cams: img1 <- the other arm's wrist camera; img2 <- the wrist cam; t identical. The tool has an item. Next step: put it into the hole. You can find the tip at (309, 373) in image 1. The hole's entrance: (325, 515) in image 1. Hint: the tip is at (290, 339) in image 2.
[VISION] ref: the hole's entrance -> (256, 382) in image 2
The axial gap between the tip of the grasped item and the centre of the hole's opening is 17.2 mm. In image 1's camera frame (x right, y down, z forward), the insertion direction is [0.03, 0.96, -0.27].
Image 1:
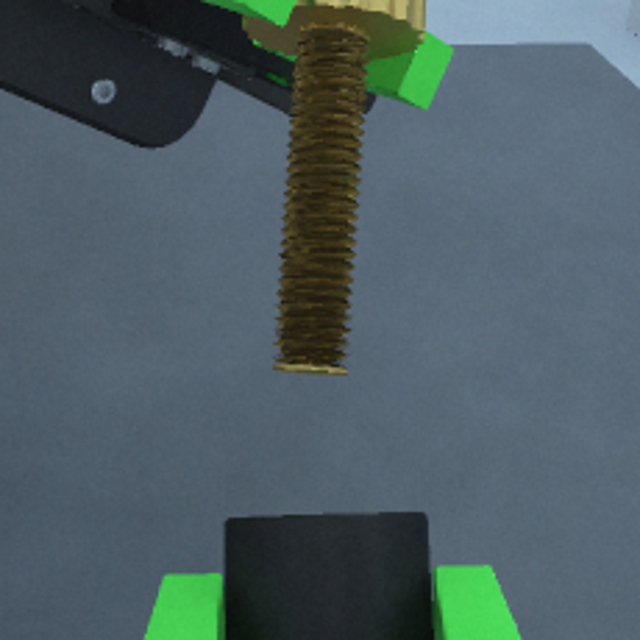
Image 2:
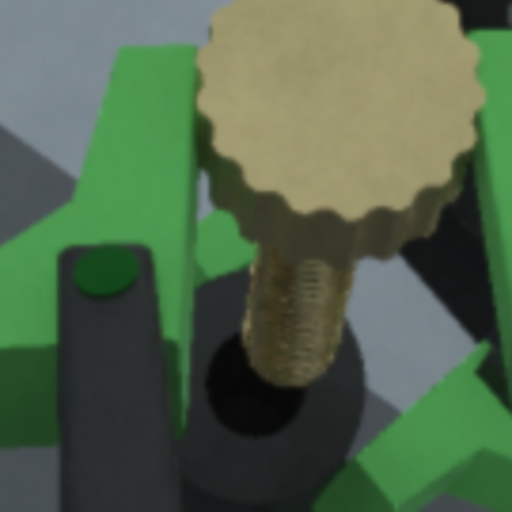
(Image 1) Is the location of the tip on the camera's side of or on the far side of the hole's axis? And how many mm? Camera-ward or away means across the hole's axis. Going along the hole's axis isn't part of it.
1.9 mm to the camera's side
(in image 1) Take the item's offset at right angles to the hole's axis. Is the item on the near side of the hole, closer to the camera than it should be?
Yes
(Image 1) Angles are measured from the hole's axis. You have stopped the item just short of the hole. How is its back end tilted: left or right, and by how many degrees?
Right, 5.5°
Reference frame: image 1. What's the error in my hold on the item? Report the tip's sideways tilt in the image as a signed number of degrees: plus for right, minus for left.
-5.5°
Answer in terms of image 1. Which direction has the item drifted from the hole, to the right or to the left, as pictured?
It has drifted to the left.
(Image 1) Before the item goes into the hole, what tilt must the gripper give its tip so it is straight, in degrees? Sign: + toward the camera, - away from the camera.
+4.8°
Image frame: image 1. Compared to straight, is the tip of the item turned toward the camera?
No
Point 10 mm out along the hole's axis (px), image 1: (323, 432)
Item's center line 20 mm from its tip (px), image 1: (320, 215)
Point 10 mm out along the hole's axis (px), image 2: (262, 358)
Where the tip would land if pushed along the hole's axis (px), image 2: (278, 381)
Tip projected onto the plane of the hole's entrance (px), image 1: (313, 515)
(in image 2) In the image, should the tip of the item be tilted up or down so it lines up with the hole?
up
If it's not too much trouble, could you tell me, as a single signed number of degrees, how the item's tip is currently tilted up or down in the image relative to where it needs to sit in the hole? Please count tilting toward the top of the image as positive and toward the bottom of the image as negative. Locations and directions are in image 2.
-7.3°
